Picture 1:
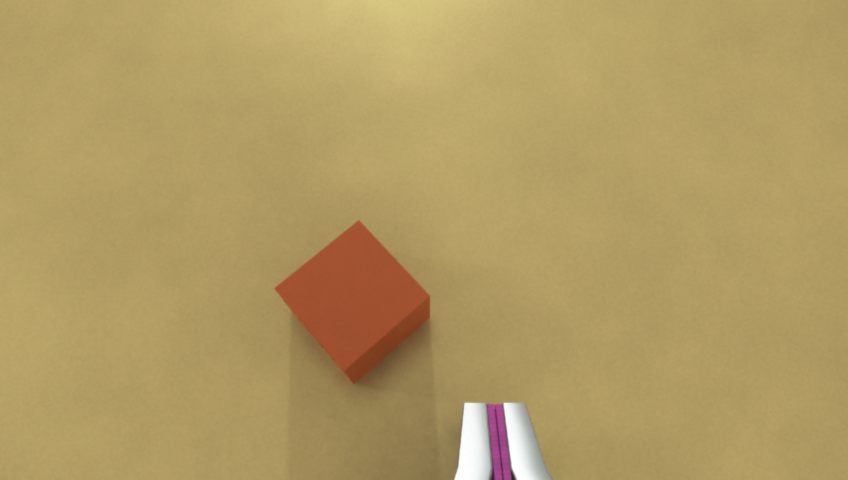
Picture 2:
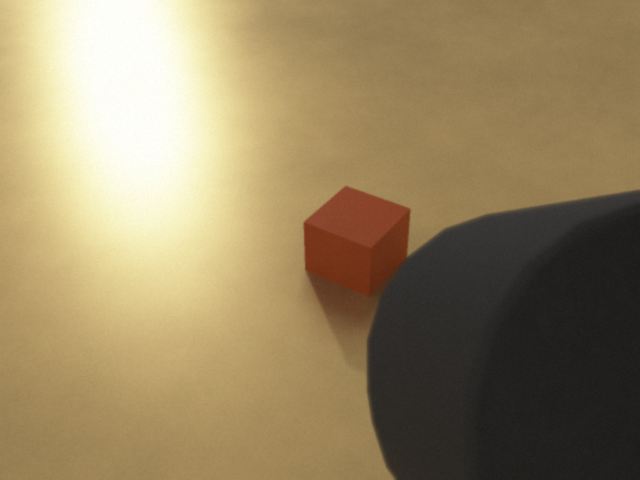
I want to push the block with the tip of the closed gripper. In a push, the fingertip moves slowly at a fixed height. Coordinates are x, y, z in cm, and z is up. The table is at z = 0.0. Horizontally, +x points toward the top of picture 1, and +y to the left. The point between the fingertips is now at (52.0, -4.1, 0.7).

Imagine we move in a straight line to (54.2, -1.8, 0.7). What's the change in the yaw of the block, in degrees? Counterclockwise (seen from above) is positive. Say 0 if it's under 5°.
0
